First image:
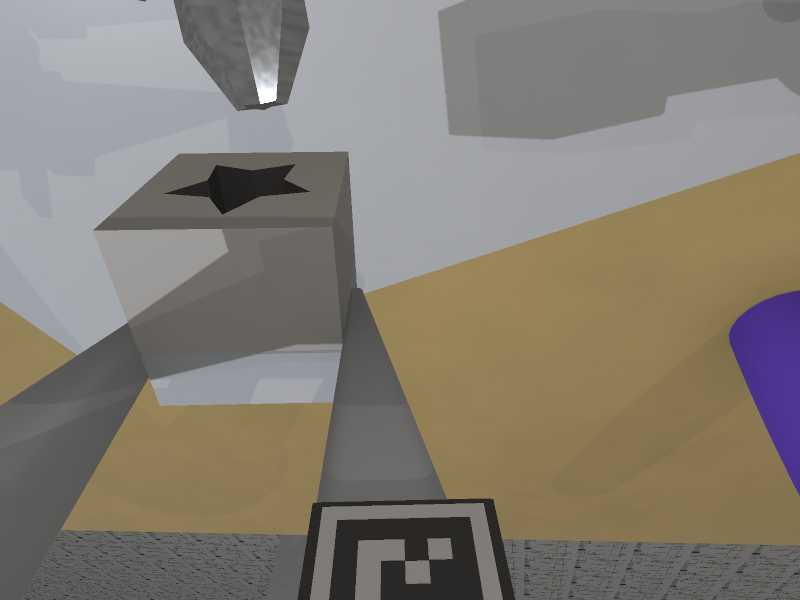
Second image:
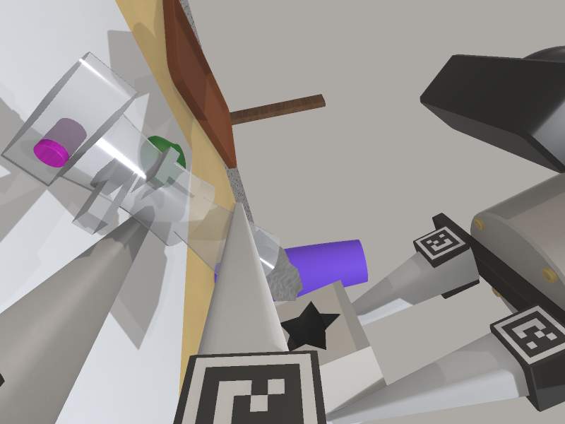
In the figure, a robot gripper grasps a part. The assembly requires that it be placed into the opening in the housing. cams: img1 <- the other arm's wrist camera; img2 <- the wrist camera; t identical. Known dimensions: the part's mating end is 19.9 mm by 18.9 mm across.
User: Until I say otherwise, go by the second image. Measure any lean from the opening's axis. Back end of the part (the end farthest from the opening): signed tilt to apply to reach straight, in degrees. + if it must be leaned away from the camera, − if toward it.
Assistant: 6°
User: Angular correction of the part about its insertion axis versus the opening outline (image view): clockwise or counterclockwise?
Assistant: counterclockwise
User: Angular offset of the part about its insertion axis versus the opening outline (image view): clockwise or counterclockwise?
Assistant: clockwise
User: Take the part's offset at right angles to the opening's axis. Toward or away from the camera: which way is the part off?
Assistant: Away from the camera
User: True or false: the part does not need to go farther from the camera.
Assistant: True
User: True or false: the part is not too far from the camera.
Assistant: False
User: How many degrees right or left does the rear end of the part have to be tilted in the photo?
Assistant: 20° right.
